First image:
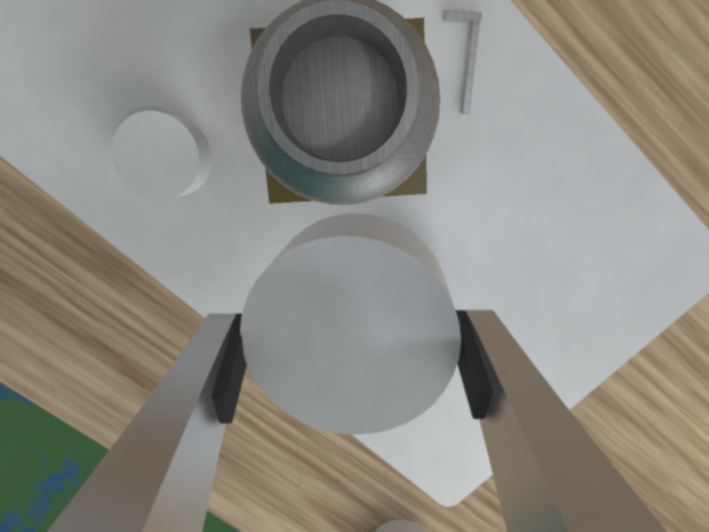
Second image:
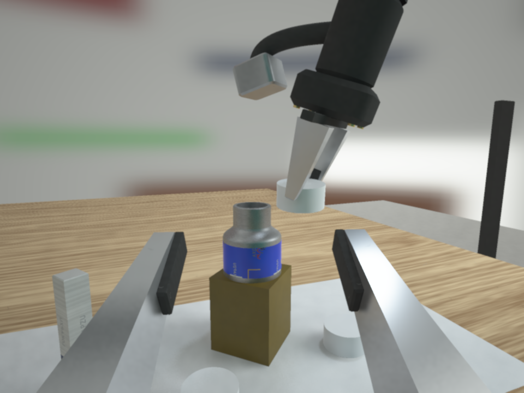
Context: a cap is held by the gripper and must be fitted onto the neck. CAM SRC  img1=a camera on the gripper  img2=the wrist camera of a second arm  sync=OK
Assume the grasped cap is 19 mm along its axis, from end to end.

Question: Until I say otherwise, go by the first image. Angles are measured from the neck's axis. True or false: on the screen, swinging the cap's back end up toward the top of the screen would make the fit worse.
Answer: False
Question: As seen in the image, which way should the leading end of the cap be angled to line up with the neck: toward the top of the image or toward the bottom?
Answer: bottom
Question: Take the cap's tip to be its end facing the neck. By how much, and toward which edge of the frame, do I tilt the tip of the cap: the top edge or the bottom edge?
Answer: 3° toward the bottom edge
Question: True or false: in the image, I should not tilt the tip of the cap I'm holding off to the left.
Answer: False
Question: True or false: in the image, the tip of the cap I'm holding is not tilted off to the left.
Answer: True
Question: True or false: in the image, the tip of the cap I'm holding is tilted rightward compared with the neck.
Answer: True
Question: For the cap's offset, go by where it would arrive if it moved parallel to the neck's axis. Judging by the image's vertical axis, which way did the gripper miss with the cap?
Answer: Down
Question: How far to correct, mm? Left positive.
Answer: 3.6 mm
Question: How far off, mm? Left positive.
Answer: -3.6 mm
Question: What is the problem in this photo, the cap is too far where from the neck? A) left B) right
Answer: B
